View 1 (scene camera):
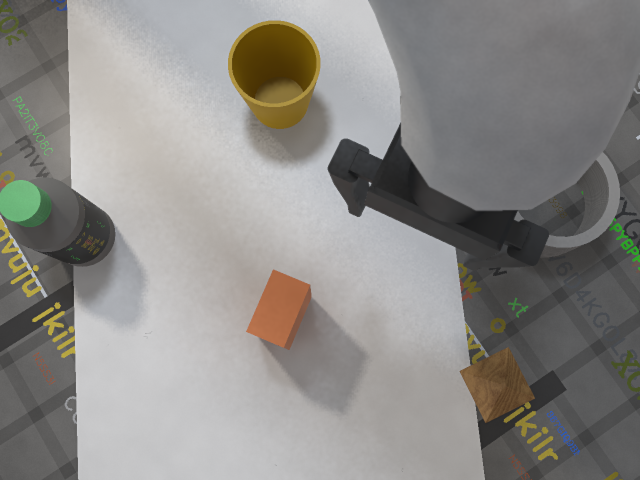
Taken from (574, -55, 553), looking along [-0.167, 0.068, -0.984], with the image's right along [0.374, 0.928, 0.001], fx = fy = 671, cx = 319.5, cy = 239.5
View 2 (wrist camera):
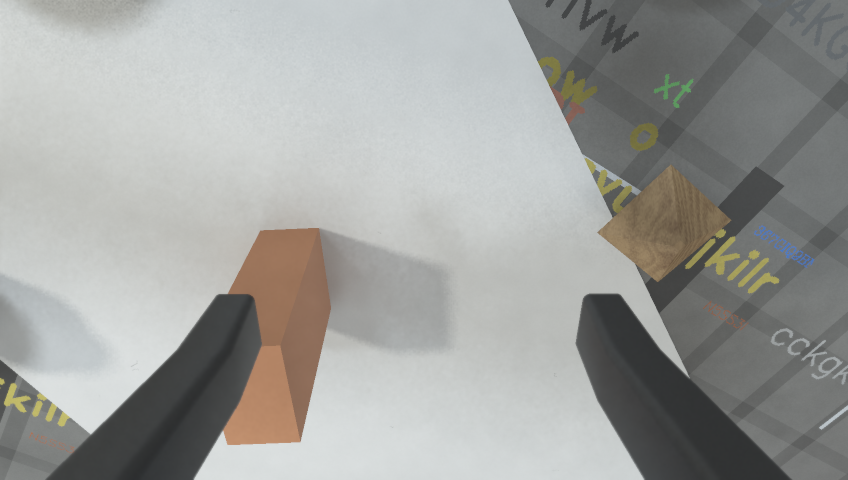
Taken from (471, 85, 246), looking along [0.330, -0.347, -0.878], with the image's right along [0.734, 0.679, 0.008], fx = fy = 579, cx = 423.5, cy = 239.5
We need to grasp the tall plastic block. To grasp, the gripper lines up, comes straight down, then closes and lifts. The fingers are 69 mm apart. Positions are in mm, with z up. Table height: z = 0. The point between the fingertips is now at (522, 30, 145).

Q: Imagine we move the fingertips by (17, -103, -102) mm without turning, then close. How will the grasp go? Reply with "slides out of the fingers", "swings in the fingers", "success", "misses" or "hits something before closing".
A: success
